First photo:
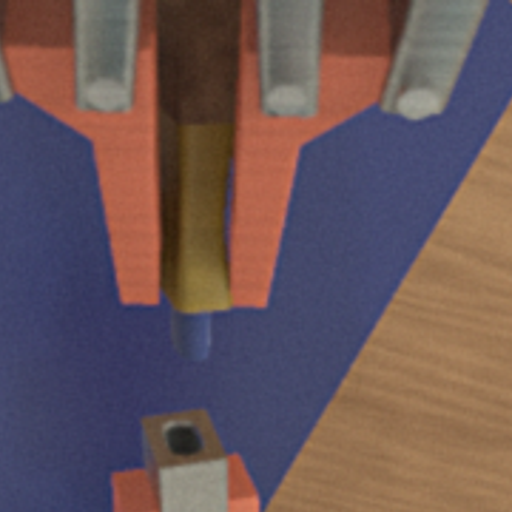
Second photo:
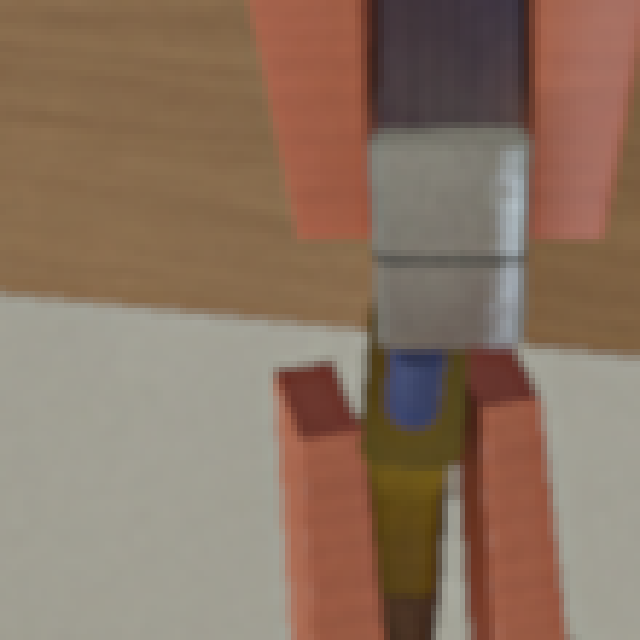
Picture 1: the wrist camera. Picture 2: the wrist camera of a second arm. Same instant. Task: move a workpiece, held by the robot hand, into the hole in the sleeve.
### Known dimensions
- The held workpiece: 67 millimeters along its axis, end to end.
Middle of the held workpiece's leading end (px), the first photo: (190, 349)
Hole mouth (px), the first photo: (182, 437)
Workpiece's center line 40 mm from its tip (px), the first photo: (194, 72)
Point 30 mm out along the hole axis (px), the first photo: (173, 260)
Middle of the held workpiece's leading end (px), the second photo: (421, 318)
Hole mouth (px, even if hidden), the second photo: (451, 257)
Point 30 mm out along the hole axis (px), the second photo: (452, 457)
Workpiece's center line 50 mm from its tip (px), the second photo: (394, 575)
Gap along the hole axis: 13.7 mm
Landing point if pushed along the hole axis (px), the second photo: (418, 218)
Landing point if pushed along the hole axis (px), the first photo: (193, 424)

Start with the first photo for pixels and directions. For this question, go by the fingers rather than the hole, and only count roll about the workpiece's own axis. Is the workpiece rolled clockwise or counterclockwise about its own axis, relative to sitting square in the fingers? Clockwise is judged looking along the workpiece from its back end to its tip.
Counterclockwise

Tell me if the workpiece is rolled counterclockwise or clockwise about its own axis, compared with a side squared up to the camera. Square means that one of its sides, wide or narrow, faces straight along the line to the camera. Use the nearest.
Counterclockwise

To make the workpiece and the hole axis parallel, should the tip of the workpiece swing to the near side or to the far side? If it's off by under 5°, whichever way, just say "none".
none

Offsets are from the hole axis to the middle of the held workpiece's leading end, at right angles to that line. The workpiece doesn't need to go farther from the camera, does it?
No, it doesn't.

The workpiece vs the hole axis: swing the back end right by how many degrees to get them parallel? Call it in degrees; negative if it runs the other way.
-3

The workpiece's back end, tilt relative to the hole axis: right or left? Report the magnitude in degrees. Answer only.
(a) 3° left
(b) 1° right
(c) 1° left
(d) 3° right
d

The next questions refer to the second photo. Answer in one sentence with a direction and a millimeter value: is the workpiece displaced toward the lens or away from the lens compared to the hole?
It is displaced 3.6 mm away from the lens.
